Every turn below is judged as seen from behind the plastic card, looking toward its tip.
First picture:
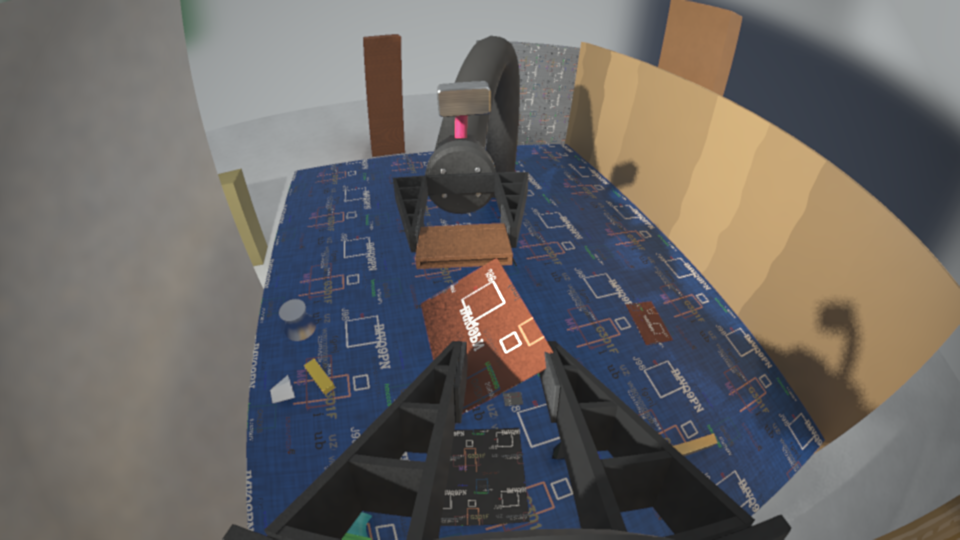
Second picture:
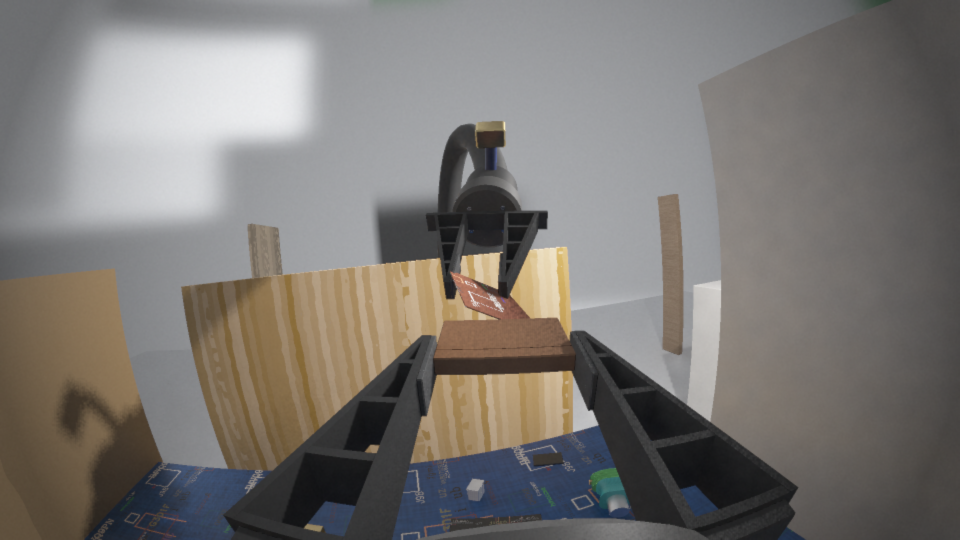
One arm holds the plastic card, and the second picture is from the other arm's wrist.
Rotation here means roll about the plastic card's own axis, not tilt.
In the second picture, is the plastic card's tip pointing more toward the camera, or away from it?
Toward
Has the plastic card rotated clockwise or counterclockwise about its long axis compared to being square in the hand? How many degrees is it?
27 degrees counterclockwise
